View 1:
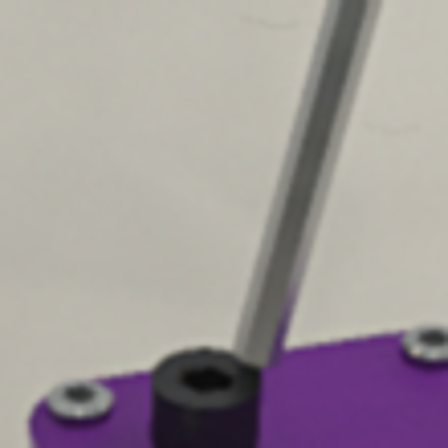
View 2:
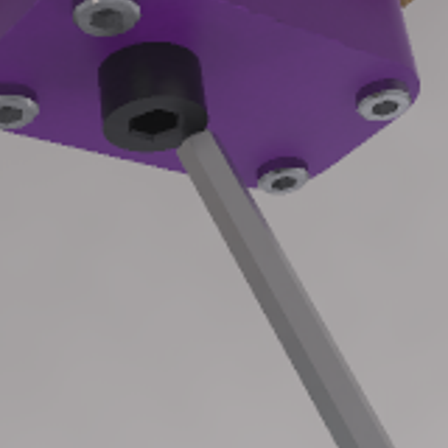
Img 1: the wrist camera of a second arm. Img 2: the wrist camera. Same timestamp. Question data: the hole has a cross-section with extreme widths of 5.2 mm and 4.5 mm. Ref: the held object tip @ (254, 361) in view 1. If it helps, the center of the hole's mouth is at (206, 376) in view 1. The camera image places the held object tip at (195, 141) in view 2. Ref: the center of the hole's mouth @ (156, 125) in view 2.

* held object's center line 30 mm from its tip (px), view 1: (347, 27)
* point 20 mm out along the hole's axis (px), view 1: (214, 173)
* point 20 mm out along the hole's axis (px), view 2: (177, 309)
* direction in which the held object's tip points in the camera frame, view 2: [-0.52, -0.76, 0.38]
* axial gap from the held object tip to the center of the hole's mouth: 0.8 mm
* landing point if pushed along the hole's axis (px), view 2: (194, 134)
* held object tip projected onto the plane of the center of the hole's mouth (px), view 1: (254, 368)
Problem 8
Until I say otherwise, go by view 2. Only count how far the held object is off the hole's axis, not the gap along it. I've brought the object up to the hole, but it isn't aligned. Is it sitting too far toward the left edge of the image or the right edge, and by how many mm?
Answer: The right edge, 3.7 mm
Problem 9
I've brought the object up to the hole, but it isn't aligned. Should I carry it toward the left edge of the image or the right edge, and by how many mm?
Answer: The left edge, 3.7 mm
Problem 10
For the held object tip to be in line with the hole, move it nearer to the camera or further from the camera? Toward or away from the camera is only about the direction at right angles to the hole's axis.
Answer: nearer
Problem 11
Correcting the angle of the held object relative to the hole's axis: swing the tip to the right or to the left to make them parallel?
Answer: right
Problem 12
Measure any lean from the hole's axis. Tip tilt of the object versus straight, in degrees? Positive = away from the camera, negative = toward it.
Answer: -4°
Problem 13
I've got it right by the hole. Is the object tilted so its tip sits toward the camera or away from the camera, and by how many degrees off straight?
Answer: Tip toward the camera, 4°
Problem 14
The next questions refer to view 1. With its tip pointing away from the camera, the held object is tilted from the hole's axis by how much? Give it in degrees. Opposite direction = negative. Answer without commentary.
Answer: -15
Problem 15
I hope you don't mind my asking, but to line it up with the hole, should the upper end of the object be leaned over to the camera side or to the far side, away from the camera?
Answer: Camera side
